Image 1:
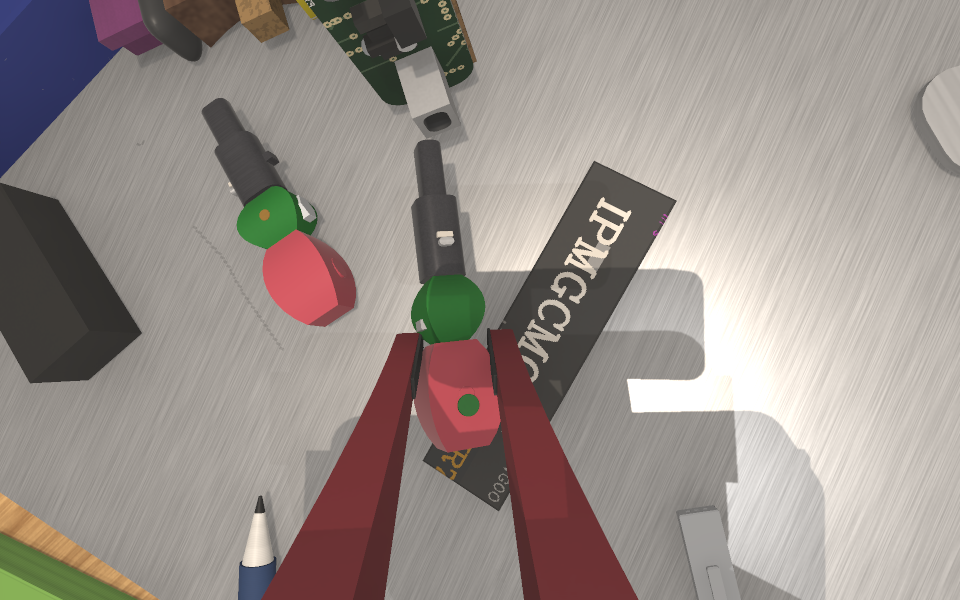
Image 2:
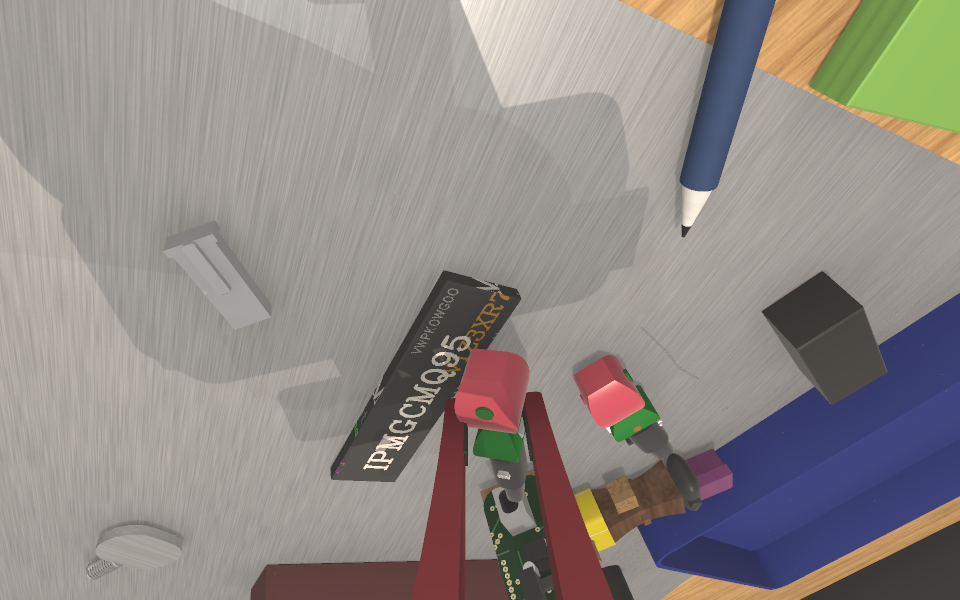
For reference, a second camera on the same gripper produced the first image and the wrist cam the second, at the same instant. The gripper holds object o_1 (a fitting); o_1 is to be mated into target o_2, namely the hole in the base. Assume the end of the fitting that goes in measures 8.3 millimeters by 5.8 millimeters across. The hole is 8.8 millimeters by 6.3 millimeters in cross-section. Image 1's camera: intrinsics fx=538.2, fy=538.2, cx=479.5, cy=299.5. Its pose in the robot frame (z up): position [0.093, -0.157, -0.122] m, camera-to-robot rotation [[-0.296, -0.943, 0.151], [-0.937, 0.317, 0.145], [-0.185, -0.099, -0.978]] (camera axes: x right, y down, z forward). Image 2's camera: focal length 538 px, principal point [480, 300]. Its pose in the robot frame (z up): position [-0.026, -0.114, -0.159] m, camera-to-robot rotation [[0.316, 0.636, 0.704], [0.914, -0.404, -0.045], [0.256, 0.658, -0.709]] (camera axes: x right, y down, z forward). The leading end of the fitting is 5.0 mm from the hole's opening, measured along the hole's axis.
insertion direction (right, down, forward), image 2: [0.32, 0.64, 0.70]
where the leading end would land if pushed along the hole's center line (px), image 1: [420, 128]
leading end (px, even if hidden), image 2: [516, 490]
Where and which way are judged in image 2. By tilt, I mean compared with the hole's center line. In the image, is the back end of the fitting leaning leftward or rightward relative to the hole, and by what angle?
Rightward, 10°
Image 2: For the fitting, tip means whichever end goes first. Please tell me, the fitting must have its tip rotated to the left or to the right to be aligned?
To the right.
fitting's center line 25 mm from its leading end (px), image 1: [438, 246]
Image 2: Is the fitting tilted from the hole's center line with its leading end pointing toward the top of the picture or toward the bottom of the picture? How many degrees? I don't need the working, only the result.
3° down
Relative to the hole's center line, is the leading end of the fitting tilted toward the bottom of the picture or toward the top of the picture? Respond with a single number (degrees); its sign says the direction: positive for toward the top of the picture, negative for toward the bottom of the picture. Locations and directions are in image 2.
-3
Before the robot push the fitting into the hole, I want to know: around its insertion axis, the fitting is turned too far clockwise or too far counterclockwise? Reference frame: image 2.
Too far clockwise
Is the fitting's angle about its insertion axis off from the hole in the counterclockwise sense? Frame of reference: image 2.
No.
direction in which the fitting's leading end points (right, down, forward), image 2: [0.15, 0.69, 0.70]
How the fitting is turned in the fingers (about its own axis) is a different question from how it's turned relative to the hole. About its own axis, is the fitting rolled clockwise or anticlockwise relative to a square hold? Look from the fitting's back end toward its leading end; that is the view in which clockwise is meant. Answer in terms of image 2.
clockwise
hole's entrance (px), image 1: [437, 122]
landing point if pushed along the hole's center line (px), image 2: [519, 496]
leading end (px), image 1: [426, 146]
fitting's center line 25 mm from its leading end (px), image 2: [508, 455]
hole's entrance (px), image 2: [508, 500]
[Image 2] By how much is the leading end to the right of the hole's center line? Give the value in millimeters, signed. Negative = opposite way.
4.3
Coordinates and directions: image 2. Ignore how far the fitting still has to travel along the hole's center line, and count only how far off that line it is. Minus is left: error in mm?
4.3 mm
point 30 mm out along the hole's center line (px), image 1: [473, 235]
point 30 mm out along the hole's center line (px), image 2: [482, 465]
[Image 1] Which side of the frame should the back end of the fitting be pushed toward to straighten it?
Right
